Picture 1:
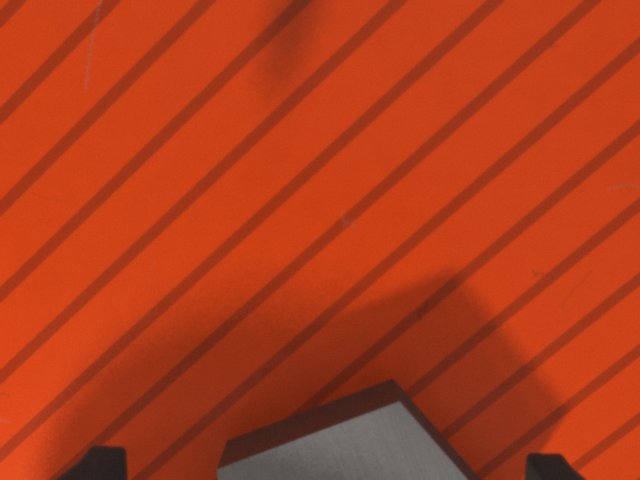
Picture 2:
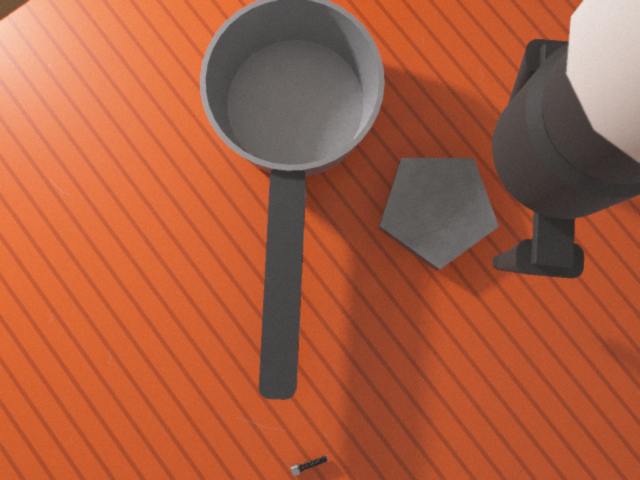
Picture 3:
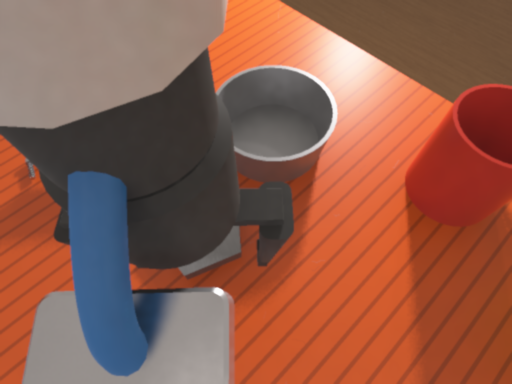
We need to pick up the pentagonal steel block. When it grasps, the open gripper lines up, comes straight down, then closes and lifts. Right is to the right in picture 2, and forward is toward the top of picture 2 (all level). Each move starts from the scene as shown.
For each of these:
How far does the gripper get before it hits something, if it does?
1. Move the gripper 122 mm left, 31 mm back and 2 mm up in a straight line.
About 97 mm
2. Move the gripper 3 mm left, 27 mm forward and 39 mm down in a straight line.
About 27 mm
